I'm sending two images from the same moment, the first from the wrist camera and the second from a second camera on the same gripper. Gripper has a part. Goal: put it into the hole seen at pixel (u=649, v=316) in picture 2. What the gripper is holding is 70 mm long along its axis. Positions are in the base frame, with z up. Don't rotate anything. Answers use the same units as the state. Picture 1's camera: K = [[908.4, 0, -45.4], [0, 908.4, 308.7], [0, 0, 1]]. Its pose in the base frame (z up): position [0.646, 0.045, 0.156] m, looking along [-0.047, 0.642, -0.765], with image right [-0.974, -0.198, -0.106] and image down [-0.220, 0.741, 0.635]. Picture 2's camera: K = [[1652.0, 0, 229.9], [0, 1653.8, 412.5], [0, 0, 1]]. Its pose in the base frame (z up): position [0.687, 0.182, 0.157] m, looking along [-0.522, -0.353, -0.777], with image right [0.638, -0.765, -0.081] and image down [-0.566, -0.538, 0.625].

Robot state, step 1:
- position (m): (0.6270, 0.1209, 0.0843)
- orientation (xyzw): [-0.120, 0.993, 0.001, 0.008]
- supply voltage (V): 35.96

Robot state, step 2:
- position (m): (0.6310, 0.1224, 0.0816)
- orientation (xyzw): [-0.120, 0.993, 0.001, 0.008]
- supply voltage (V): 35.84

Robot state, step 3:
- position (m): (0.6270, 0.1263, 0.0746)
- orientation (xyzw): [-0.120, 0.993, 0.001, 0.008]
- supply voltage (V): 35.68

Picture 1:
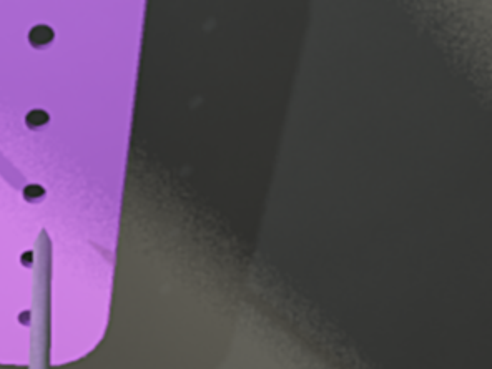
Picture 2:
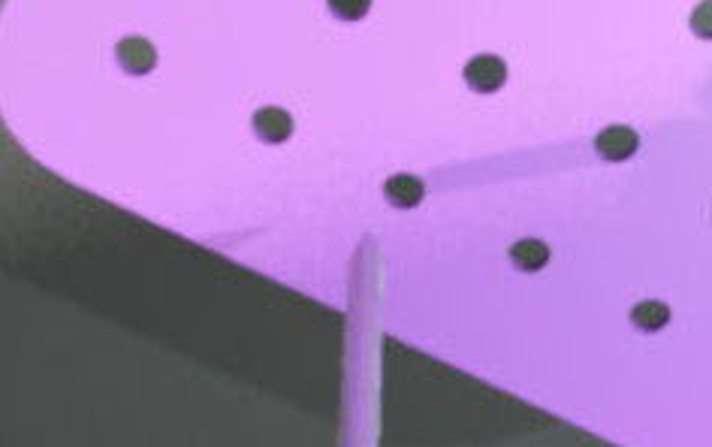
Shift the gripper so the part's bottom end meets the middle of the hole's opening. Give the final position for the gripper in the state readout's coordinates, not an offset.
(0.6353, 0.0973, 0.0682)
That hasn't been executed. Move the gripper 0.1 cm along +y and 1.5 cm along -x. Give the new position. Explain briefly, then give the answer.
Now at (0.6270, 0.1263, 0.0746)
Move by (-0.0150, 0.0010, 0.0000)
x: 0.6270 - 0.0150 = 0.6120
y: 0.1263 + 0.0010 = 0.1273
z: 0.0746 + 0.0000 = 0.0746
So: (0.6120, 0.1273, 0.0746)
